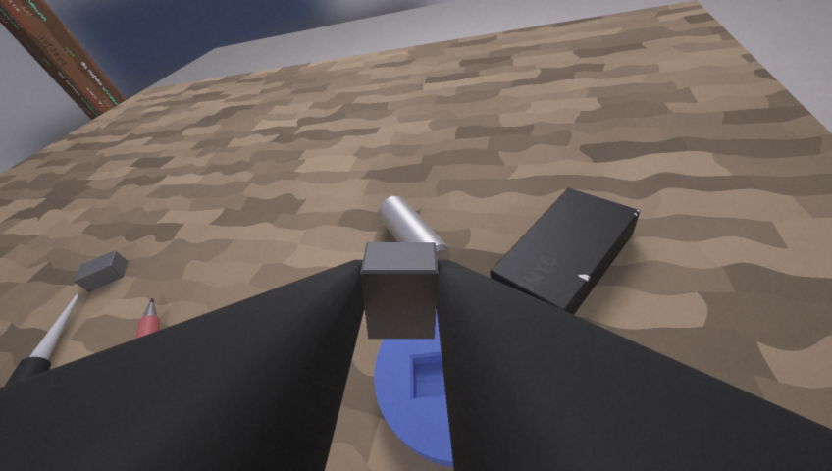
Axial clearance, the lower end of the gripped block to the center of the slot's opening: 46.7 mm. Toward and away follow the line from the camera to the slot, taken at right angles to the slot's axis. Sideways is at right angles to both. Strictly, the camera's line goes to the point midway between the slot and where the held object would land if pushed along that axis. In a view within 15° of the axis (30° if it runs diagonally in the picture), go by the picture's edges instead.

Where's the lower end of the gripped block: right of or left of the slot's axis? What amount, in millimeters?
Left, 4.8 mm
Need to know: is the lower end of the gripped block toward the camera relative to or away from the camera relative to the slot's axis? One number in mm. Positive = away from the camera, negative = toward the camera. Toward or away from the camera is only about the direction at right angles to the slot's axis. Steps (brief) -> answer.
Leading end at (402, 322), slot at (439, 373)
Gap along the axis ≈ 46.7 mm
Pushed straight in, it lands at (431, 387)
Its miss has a component of 9.0 px toward the camera
Scale that way ≈ 2.58 px/mm
Offset = 9.0 / 2.58 = 3.5 mm
Final answer: -3.5
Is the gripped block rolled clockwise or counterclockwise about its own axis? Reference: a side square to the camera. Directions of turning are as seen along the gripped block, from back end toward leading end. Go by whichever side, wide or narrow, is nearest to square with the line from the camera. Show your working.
Across its leading end, its midline runs from (372, 322) to (431, 322)
Square to the camera, that would run from (372, 324) to (431, 321)
So it's rolled about 3° clockwise
Final answer: Clockwise
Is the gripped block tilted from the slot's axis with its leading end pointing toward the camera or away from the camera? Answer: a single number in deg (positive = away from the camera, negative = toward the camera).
-5
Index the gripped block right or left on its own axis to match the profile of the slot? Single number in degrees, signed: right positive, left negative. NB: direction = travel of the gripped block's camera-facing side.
0
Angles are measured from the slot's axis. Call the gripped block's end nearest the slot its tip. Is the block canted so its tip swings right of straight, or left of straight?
Left
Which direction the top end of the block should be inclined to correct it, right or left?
It should be inclined to the left.
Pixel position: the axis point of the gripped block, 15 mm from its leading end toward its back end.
(400, 283)
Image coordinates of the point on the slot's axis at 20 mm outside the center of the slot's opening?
(430, 349)
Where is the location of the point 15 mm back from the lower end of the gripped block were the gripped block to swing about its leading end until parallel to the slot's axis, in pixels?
(387, 292)
